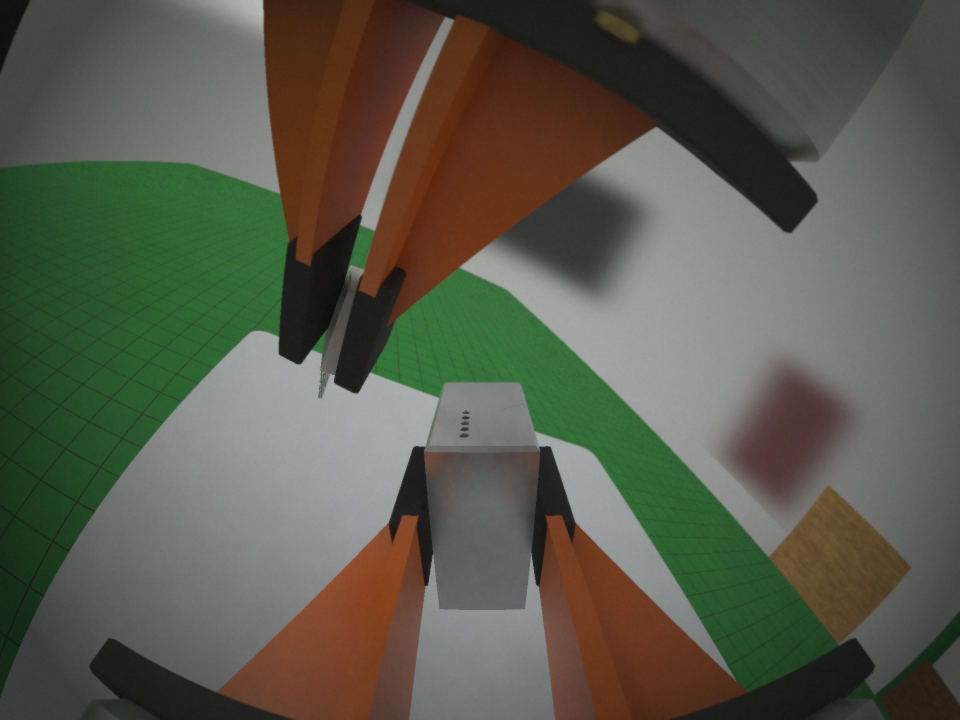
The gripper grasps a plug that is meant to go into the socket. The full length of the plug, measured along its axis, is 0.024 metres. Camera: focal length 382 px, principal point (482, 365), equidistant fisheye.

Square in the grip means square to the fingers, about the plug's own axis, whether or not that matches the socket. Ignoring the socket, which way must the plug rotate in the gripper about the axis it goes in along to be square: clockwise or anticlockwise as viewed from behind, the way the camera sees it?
clockwise
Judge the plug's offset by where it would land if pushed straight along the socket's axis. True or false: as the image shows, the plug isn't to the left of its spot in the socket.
False
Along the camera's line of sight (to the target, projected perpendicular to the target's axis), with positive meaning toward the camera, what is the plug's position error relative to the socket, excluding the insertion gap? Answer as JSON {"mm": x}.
{"mm": -14}
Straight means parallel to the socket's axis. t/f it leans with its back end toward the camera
true
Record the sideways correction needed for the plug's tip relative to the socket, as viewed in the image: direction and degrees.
Right, 24°
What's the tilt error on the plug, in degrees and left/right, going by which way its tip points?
24° left
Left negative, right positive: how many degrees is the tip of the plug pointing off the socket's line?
-24°
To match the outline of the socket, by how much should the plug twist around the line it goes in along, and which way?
Clockwise, 21°.
